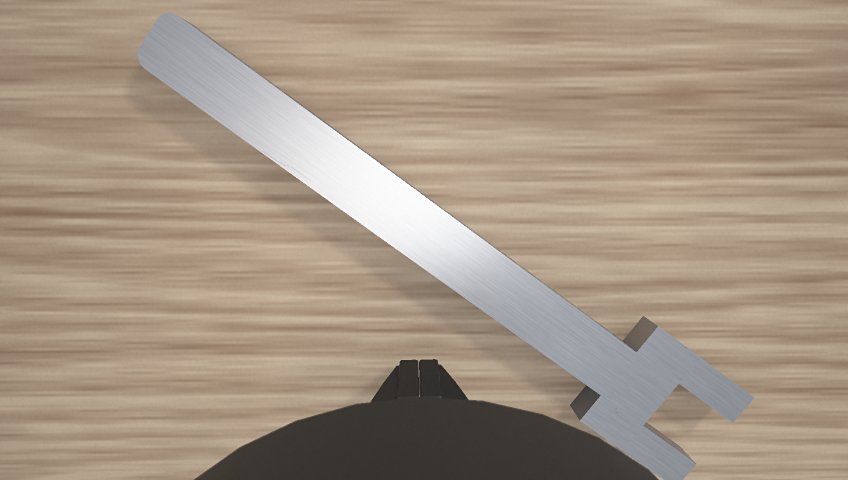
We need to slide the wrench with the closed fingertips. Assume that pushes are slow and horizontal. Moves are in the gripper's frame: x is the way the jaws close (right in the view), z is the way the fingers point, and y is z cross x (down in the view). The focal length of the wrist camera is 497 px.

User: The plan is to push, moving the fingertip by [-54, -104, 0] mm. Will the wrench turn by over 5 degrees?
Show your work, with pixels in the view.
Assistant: The push goes from [419, 378] to [217, 29].
In the view, it goes mostly up.
The center of mass is at [476, 268].
The push's line passes left of the center of mass.
Pushing up, left of the center of mass, turns it clockwise.
Answer: Yes

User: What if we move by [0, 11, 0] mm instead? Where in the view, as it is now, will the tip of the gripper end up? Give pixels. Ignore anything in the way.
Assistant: [419, 410]

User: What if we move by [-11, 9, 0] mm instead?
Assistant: [384, 405]

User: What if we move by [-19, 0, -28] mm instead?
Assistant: [346, 427]
